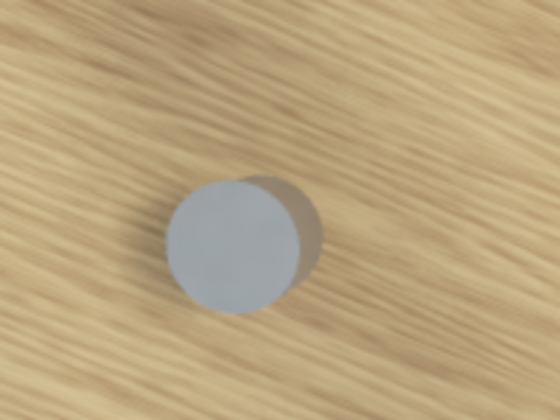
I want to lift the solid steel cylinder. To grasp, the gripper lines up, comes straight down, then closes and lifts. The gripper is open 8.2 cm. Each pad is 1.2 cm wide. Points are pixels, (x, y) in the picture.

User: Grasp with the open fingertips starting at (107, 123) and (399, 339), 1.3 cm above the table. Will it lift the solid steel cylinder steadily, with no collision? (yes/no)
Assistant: yes
